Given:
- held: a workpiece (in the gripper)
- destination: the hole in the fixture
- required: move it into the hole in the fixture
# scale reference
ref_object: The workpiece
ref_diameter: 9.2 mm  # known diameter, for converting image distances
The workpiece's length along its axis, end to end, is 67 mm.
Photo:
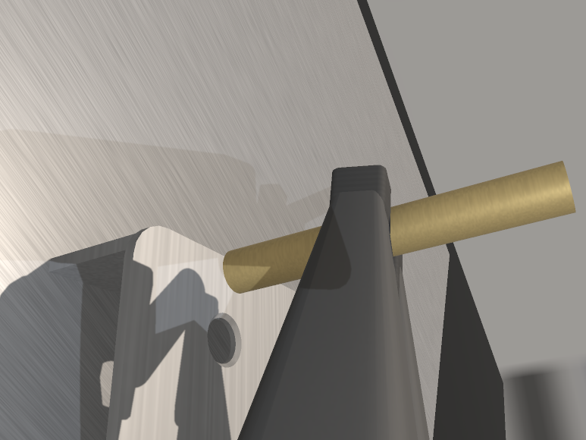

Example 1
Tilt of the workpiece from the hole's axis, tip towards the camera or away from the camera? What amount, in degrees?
1 degree towards

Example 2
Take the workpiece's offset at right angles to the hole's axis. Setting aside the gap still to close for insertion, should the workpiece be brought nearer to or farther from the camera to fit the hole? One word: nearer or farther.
farther

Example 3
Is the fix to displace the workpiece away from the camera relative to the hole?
Yes

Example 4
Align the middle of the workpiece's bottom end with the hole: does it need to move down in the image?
yes

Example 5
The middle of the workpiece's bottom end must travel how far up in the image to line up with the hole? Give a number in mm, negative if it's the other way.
-13.6

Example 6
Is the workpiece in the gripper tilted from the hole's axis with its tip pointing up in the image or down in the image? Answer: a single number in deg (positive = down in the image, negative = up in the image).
0

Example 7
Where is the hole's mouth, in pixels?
[225, 339]

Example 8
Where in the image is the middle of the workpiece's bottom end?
[236, 271]

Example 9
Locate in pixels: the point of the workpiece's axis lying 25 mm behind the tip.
[345, 243]

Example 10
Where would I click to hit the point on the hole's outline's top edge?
[220, 317]

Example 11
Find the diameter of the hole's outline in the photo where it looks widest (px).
46

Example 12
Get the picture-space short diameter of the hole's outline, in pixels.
28

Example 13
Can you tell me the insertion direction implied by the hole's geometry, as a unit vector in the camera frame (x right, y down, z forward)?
[-0.92, 0.23, 0.31]

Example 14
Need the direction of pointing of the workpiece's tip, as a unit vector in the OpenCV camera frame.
[-0.93, 0.23, 0.30]

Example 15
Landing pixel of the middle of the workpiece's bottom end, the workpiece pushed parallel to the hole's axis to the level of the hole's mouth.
[197, 281]

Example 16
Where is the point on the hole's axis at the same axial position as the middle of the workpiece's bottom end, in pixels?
[263, 332]
